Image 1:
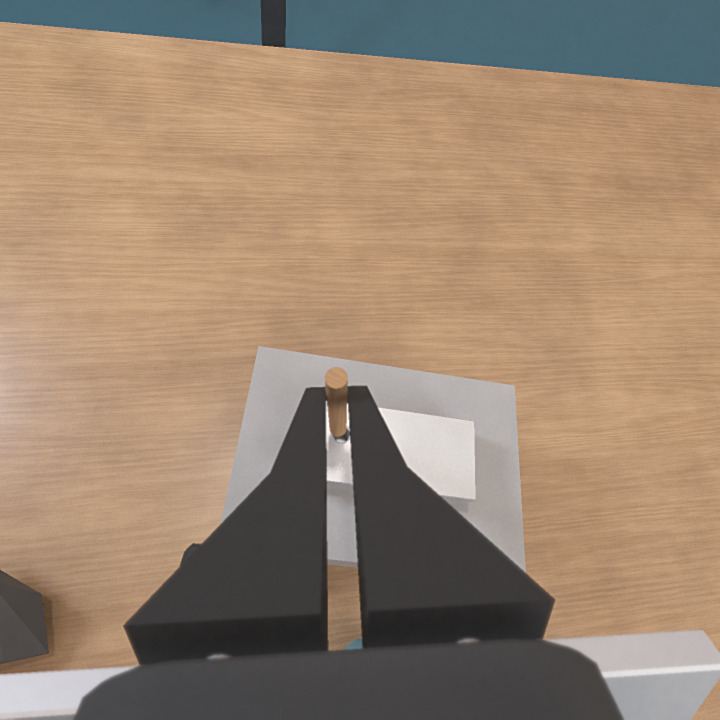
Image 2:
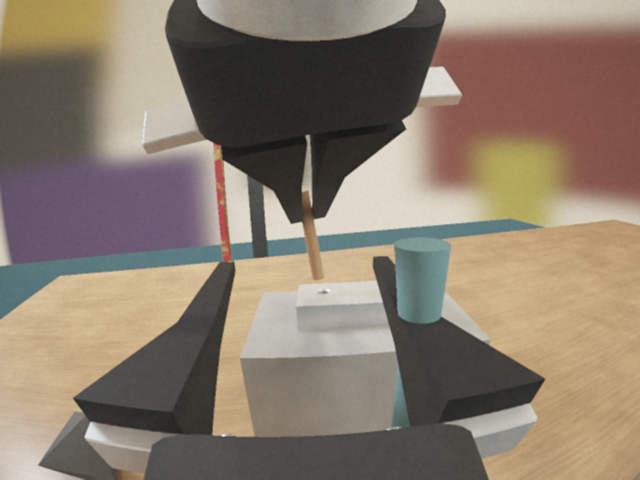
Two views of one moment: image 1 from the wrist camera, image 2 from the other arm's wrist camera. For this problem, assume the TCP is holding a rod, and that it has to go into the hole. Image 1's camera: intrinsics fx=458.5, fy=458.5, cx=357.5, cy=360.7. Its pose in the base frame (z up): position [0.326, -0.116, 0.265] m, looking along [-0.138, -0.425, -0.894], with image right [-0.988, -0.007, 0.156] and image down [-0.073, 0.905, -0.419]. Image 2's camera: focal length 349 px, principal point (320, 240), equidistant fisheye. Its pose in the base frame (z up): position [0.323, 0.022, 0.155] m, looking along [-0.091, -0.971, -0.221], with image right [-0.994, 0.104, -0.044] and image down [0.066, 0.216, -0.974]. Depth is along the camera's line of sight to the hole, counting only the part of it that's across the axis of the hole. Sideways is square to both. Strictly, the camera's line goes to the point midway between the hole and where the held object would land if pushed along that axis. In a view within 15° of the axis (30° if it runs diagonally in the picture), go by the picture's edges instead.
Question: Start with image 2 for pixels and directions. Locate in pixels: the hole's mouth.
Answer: (323, 291)
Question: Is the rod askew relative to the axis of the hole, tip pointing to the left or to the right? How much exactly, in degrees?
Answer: 7° right
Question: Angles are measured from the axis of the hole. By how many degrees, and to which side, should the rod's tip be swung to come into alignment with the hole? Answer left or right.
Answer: 7 degrees, left
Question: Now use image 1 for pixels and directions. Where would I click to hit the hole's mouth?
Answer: (341, 433)
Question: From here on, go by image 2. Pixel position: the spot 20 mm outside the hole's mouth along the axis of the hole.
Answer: (321, 259)
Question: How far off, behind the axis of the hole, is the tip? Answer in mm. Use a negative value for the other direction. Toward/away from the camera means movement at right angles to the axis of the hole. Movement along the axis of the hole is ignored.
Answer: -1
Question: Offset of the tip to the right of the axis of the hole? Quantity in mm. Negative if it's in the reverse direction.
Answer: -3
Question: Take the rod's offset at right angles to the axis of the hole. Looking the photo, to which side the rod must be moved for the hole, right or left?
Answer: Right
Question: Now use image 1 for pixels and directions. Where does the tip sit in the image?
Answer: (337, 428)
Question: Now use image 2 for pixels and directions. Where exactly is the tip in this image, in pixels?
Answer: (318, 278)
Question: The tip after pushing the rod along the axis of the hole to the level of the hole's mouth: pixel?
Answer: (319, 292)
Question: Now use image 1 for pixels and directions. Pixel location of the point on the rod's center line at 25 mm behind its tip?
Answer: (337, 407)
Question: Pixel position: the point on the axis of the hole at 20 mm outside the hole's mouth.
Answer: (348, 419)
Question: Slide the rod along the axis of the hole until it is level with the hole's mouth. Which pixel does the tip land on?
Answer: (335, 434)
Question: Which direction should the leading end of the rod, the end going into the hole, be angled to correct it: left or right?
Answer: left
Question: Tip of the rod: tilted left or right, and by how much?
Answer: Right by 7°
